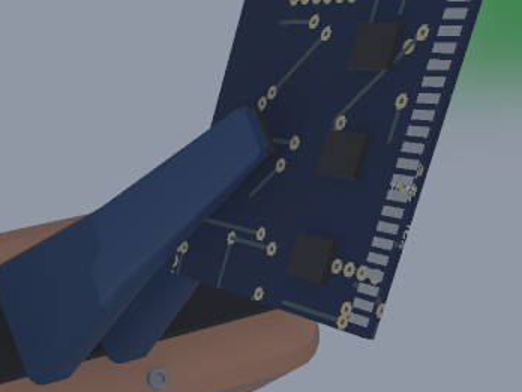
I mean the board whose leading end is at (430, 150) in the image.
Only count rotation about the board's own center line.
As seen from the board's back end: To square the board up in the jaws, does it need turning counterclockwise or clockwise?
clockwise
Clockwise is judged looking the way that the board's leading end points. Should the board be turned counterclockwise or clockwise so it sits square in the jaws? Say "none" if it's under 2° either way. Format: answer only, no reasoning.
clockwise
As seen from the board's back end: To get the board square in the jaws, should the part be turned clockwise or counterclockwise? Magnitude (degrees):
clockwise, 20°
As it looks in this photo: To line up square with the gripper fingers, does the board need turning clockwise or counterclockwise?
counterclockwise
